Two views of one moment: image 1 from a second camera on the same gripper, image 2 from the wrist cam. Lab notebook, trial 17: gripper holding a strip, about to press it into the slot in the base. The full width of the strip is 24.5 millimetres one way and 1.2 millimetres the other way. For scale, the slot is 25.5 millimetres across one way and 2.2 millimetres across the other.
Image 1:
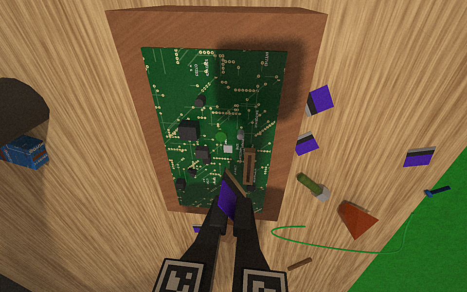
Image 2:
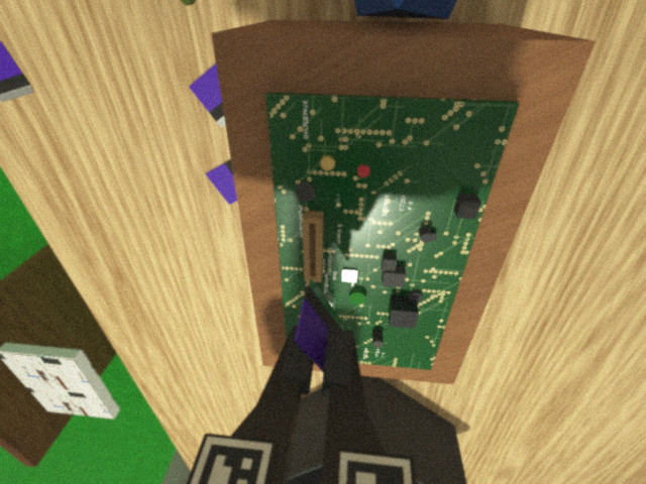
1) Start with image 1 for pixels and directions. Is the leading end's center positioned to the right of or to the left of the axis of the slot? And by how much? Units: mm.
7.5 mm left

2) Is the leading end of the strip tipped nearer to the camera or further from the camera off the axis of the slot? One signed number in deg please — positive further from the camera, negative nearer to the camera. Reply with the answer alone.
0

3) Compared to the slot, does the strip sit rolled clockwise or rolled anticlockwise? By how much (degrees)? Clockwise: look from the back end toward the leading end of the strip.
30 deg anticlockwise

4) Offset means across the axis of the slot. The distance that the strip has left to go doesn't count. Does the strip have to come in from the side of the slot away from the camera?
No

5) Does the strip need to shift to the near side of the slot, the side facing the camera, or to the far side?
far

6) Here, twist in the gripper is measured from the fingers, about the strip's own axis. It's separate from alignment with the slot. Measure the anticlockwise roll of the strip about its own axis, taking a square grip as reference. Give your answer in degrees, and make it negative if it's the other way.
30
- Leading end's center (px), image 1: (235, 180)
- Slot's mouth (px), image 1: (248, 169)
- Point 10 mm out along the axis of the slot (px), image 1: (248, 180)
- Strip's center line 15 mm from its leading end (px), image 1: (233, 201)
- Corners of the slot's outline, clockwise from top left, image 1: (248, 155), (251, 155), (249, 182), (246, 182)
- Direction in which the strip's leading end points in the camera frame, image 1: [0.10, -0.60, 0.80]
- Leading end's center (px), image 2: (326, 301)
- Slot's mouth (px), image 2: (312, 252)
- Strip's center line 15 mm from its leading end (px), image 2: (322, 336)
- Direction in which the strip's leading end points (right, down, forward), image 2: [0.10, -0.58, 0.81]
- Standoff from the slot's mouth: 18.4 mm
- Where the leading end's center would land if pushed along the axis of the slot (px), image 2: (330, 268)
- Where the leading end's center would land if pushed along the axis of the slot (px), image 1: (238, 160)

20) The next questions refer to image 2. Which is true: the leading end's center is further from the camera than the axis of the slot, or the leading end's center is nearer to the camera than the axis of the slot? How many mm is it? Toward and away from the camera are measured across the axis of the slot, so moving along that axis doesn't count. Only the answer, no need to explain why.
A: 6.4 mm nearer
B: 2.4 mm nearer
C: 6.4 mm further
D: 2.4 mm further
C

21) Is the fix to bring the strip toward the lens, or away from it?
Toward the lens, 6.4 mm.
